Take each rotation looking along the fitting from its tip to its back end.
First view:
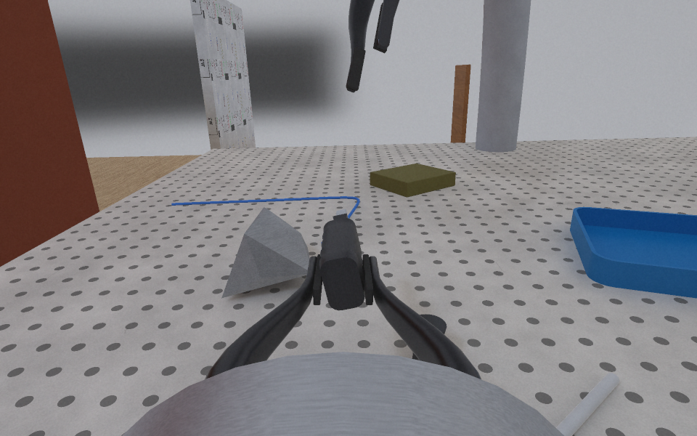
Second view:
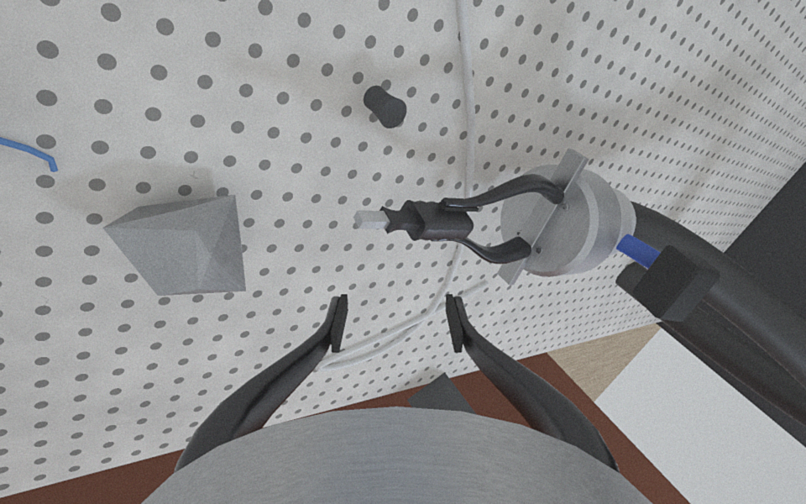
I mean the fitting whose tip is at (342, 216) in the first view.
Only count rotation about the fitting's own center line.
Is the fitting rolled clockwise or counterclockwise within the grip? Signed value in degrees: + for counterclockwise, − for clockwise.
-12
